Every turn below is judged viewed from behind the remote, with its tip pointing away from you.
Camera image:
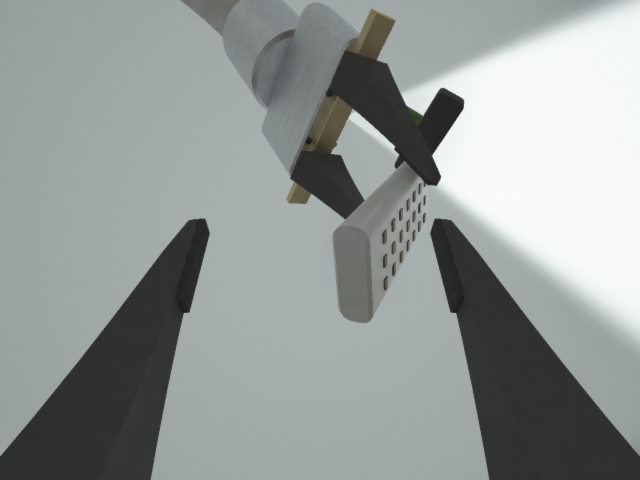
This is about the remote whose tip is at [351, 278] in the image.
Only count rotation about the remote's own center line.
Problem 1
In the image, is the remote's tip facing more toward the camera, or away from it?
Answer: toward

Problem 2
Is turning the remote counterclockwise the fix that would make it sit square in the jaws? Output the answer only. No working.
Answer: yes

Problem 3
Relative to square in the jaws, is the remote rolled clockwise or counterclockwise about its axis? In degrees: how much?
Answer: clockwise, 31.8 degrees
